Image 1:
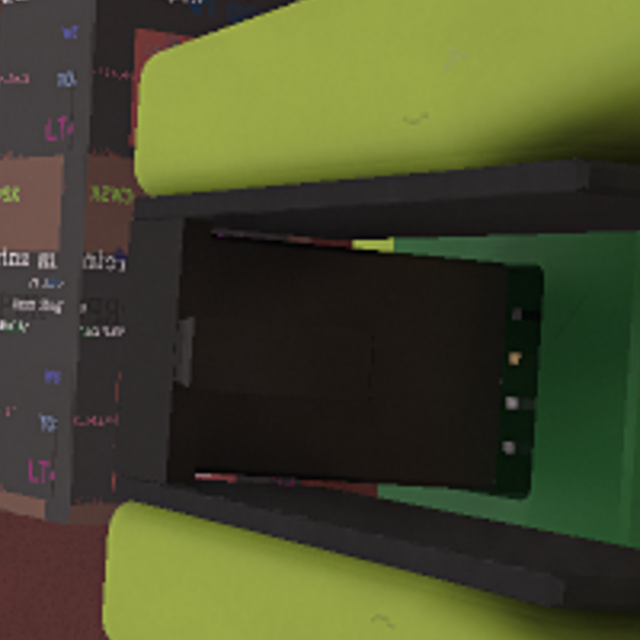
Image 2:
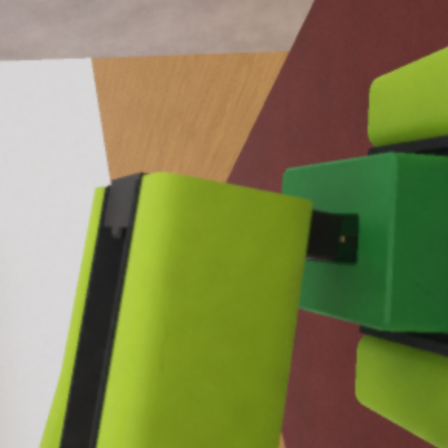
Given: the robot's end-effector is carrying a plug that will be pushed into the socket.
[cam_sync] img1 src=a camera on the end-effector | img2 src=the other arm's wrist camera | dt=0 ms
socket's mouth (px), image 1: (496, 379)
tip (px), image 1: (473, 374)
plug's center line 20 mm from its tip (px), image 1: (206, 353)
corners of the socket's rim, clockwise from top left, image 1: (464, 263), (545, 264), (530, 502), (450, 489)
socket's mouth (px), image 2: (325, 238)
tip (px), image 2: (310, 237)
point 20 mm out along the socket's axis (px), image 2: (169, 229)
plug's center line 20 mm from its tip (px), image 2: (154, 208)
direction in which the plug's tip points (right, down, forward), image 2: [0.97, 0.18, 0.18]
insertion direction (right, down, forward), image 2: [0.98, 0.05, 0.19]
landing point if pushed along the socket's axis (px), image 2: (326, 238)
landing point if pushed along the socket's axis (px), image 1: (496, 376)

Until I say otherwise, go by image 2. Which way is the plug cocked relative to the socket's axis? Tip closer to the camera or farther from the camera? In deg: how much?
0°

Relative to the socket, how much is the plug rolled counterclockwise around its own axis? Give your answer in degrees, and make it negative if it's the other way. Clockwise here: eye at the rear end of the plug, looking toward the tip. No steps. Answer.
0

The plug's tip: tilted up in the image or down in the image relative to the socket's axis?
down

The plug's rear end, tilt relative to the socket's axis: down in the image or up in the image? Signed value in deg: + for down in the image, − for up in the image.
-7

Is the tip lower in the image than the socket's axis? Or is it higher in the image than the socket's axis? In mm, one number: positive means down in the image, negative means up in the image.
0
